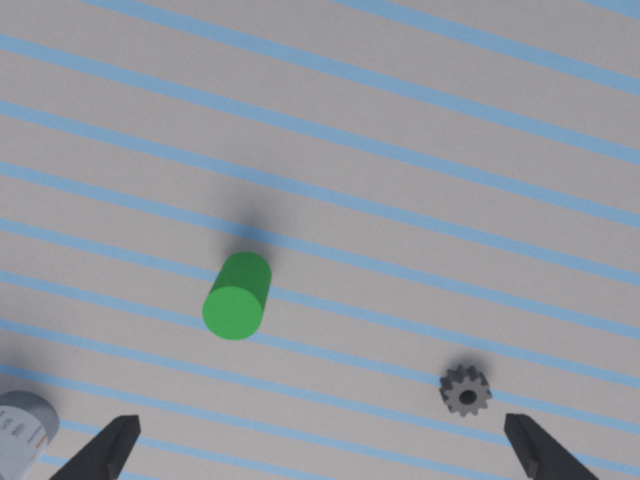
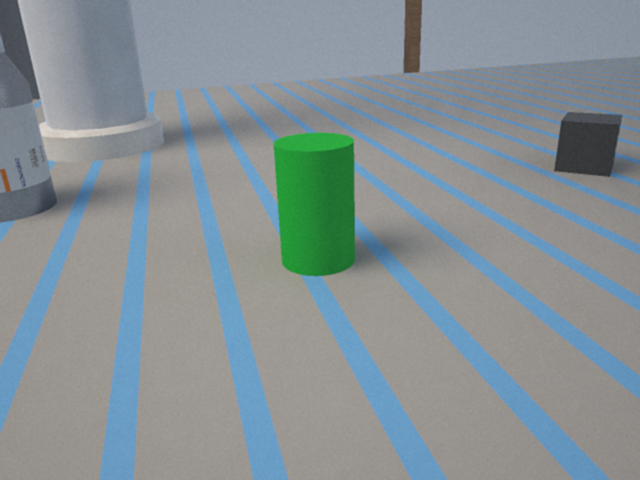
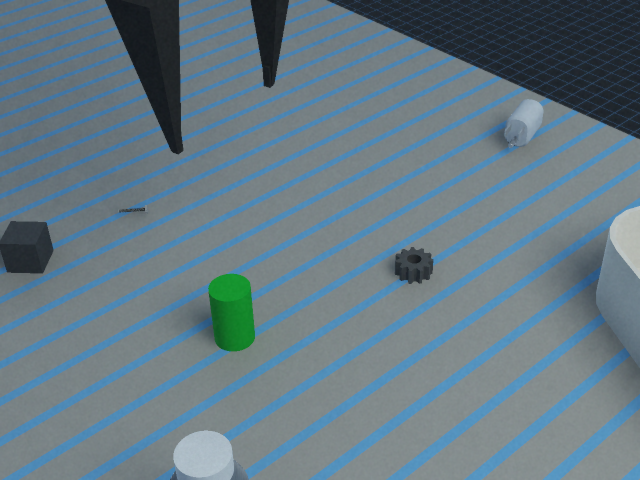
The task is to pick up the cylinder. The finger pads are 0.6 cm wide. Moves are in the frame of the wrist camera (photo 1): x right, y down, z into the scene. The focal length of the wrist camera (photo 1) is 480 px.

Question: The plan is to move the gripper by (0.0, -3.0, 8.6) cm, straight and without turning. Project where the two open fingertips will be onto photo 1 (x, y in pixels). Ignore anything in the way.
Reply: (214, 279) and (428, 278)

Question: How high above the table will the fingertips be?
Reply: 6.3 cm

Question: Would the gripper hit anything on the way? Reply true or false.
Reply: false

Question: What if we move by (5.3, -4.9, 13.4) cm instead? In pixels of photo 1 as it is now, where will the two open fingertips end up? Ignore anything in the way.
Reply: (332, 237) and (507, 236)

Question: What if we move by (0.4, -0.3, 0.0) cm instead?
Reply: (157, 409) and (520, 408)

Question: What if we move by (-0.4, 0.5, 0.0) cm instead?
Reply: (127, 440) and (490, 439)

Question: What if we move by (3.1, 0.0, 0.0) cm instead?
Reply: (260, 422) and (624, 420)

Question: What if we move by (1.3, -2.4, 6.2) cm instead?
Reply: (233, 300) and (475, 299)

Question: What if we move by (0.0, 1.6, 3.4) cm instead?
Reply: (179, 431) and (464, 430)
